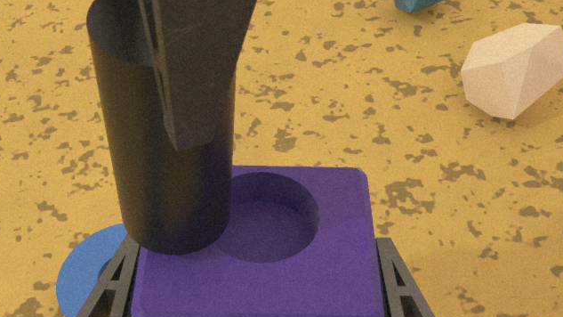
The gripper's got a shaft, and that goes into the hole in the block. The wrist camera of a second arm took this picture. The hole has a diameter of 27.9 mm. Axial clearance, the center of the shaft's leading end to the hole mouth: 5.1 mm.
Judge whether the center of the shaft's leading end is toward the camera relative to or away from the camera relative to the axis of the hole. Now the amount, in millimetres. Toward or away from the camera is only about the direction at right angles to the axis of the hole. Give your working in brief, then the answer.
Tip at (176, 210), hole at (261, 214)
Gap along the axis ≈ 5.1 mm
Pushed straight in, it lands at (178, 224)
Its miss has a component of 4.9 px toward the camera
Scale that way ≈ 3.29 px/mm
Offset = 4.9 / 3.29 = 1.5 mm
So: Toward, 1.5 mm

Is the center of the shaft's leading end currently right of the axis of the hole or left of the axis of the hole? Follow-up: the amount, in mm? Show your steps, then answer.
Tip at (176, 210), hole at (261, 214)
Gap along the axis ≈ 5.1 mm
Pushed straight in, it lands at (178, 224)
Its miss has a component of 83.3 px left
Scale that way ≈ 4.24 px/mm
Offset = 83.3 / 4.24 = 19.6 mm
So: Left, 19.6 mm

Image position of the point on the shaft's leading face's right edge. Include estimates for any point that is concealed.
(230, 208)

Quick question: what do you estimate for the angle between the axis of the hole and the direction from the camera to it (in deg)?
39 degrees

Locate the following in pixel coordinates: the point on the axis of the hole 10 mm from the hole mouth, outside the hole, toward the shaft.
(262, 186)

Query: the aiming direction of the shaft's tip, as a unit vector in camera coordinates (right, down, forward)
[-0.06, 0.59, 0.80]

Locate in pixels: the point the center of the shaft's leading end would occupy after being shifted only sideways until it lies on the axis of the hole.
(261, 200)

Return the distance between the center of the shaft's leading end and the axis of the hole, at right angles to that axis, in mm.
19.7 mm
